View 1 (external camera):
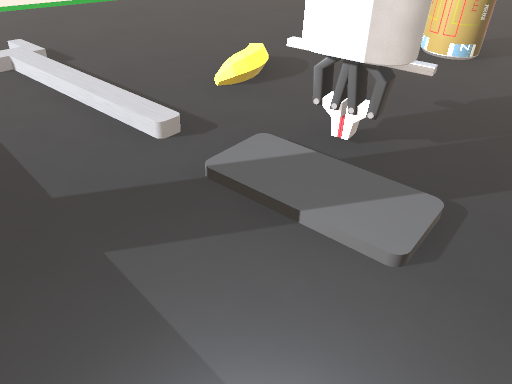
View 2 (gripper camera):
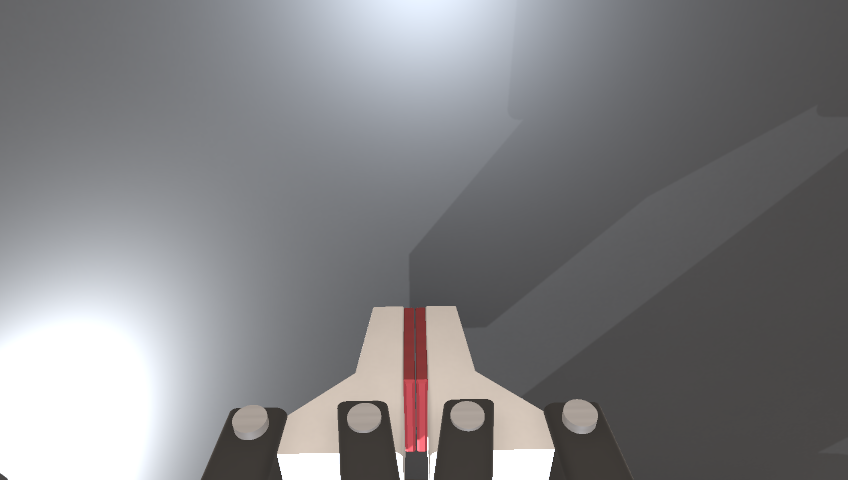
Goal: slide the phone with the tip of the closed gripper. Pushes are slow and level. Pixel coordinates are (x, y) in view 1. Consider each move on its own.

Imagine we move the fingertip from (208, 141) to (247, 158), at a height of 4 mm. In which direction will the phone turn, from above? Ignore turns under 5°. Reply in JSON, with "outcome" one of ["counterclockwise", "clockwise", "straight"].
{"outcome": "straight"}

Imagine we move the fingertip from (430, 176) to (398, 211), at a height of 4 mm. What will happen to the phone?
It slides, and turns clockwise by about 20° (seen from above).

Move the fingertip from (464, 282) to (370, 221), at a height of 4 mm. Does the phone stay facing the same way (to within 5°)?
Yes.

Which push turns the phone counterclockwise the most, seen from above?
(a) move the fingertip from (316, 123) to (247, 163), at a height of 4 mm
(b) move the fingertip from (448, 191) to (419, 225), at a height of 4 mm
(a)
